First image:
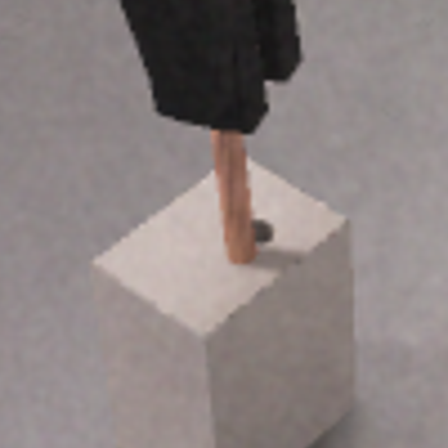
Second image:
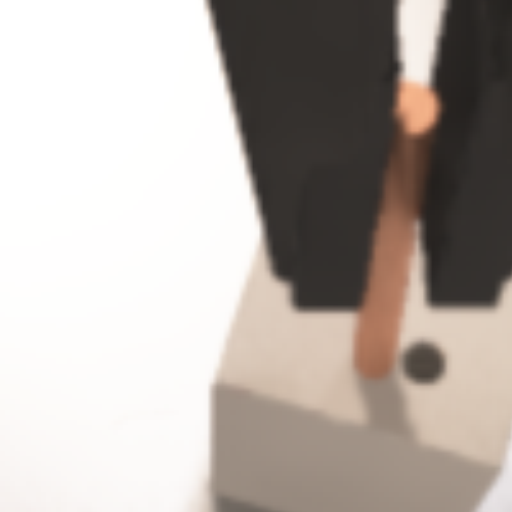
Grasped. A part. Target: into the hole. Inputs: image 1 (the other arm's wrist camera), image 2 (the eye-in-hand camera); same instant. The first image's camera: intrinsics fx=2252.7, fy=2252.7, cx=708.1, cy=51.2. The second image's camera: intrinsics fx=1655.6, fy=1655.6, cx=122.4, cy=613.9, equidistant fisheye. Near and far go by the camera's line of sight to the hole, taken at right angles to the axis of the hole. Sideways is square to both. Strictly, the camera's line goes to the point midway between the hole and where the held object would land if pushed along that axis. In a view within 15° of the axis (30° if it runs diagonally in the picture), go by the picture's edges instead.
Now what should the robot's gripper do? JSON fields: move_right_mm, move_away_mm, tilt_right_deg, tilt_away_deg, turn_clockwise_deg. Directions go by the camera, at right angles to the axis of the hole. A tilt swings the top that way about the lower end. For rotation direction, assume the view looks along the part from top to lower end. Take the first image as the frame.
{"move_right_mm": 2.5, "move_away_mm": 4.0, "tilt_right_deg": 2, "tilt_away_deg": 3, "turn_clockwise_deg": 0}
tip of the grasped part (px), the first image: (241, 253)
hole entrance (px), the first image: (259, 231)
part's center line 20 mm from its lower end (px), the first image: (229, 151)
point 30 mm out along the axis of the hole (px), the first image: (247, 66)
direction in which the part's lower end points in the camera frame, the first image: [-0.06, 0.71, 0.70]
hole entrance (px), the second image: (424, 362)
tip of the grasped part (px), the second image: (373, 359)
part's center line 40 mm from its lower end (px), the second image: (397, 169)
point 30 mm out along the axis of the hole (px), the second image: (475, 232)
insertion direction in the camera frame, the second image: [0.04, 0.18, 0.98]
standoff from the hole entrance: 0.03 cm
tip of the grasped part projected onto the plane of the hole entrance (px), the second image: (373, 360)
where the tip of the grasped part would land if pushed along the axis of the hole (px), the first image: (241, 255)
